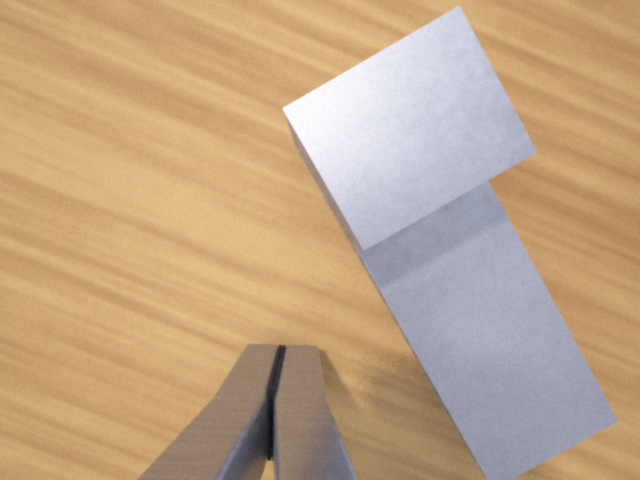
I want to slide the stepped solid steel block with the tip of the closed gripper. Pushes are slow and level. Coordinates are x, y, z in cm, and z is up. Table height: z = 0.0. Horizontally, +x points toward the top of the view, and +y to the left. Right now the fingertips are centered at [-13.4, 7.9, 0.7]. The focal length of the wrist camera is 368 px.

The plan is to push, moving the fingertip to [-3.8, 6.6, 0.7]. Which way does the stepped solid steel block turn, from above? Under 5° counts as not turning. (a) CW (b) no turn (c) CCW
a

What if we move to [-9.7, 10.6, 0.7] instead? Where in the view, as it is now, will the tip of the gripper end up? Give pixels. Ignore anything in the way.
[187, 245]

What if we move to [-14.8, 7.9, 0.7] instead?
[282, 419]

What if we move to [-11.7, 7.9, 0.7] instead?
[281, 314]
